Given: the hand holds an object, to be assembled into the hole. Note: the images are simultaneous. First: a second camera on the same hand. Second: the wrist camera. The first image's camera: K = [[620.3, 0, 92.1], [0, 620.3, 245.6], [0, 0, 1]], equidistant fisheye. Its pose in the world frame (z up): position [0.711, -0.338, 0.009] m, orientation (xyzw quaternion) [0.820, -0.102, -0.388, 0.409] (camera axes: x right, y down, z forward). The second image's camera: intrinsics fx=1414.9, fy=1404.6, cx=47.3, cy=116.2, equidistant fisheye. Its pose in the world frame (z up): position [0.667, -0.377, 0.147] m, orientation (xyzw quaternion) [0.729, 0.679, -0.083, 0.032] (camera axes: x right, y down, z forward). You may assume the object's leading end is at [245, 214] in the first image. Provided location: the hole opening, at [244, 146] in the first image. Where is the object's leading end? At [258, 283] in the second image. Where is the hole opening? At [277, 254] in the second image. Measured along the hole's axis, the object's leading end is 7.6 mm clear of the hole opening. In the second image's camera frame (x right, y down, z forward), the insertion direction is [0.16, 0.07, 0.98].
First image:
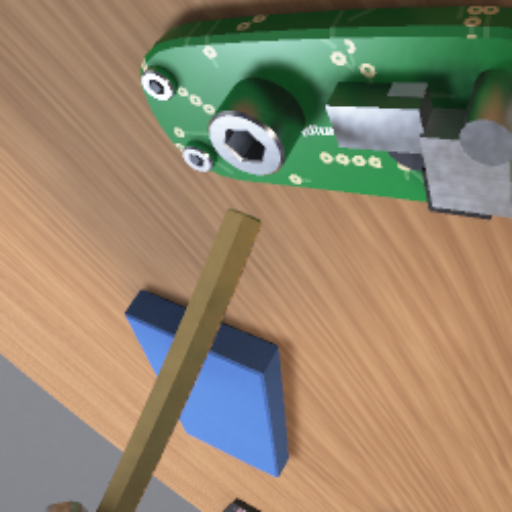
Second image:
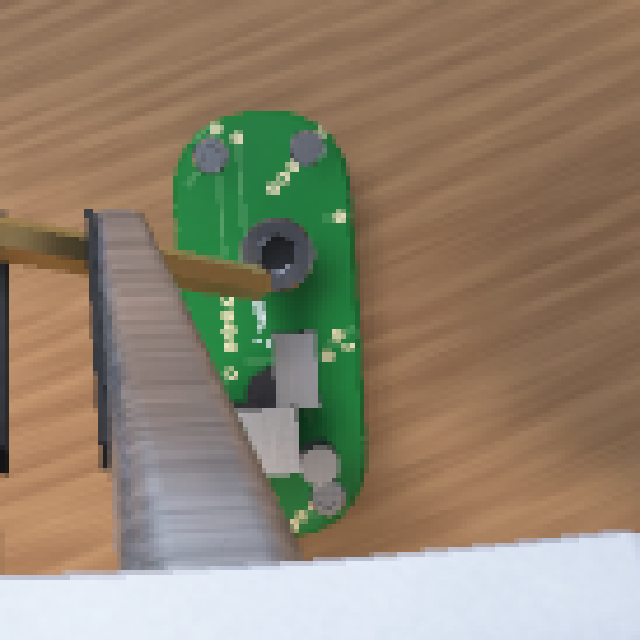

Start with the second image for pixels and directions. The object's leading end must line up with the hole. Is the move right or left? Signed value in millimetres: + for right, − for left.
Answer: 2.3

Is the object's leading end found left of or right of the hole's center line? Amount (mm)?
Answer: 2.3 mm left

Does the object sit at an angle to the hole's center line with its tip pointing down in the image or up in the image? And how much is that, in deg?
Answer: 7 deg down

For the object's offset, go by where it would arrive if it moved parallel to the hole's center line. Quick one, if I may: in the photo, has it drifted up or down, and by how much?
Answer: Down, 3.3 mm

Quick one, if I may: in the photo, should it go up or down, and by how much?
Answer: Up, 3.3 mm

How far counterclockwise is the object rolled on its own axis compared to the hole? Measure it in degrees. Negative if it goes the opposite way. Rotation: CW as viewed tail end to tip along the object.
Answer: -1

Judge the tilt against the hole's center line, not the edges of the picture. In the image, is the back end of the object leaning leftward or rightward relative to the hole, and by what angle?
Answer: Leftward, 28°

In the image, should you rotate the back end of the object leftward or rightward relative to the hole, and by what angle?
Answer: Rightward, 28°
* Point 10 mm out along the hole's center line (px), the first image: [202, 211]
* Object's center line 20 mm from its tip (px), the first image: [172, 389]
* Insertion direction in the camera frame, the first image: [0.55, -0.75, 0.36]
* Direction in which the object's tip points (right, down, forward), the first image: [0.37, -0.93, -0.06]
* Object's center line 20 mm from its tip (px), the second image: [171, 268]
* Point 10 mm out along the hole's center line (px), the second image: [276, 257]
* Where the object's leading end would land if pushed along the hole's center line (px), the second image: [259, 280]
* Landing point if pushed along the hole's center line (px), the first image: [275, 164]

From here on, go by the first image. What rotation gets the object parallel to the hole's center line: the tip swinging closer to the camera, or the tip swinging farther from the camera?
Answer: Farther

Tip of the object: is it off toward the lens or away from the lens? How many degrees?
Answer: Toward the lens, 27°
